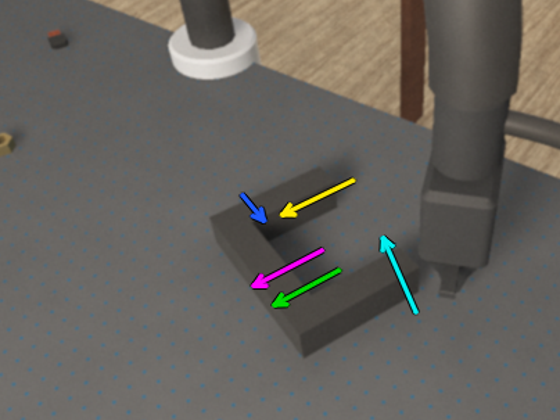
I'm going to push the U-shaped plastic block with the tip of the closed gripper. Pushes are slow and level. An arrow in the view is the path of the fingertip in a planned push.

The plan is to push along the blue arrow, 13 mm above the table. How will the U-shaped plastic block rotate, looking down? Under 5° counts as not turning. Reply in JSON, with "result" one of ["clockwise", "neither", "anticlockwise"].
{"result": "neither"}
